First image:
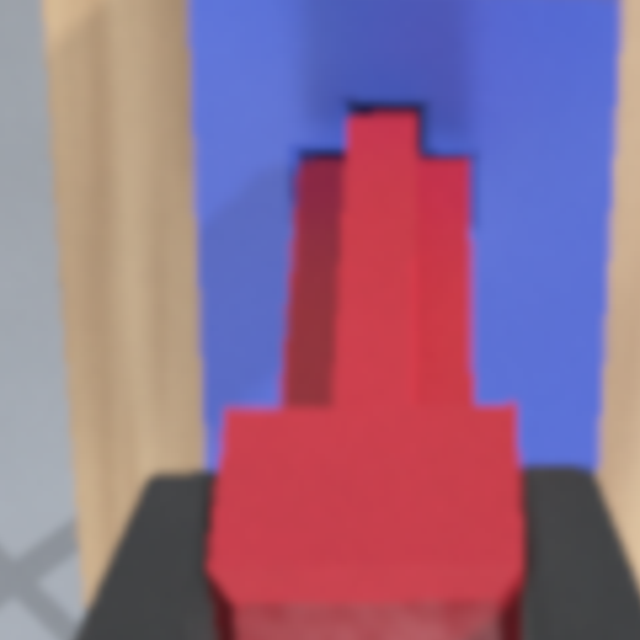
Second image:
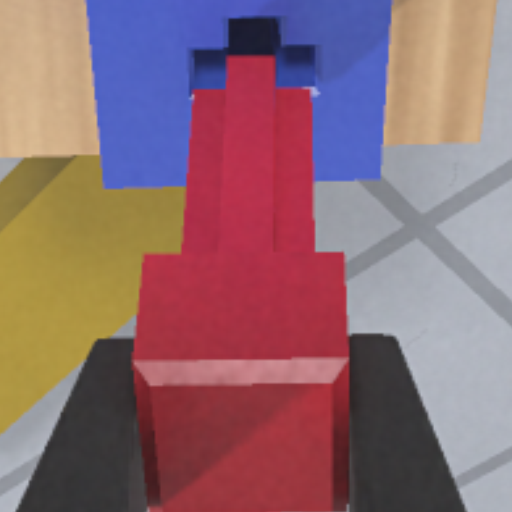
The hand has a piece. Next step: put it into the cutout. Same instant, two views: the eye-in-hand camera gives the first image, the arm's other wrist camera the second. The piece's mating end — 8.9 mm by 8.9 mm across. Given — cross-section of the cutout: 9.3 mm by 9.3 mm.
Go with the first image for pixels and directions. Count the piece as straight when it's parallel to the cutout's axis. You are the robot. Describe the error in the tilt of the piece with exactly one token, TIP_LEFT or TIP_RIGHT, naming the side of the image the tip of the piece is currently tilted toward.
TIP_LEFT

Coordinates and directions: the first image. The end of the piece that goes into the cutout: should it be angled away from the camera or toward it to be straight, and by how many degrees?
Away from the camera, 7°

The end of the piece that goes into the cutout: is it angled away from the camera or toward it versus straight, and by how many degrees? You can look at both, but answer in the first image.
Toward the camera, 7°

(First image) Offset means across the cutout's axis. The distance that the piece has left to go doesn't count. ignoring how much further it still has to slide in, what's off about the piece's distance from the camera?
it's too close

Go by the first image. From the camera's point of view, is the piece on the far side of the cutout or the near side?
The near side
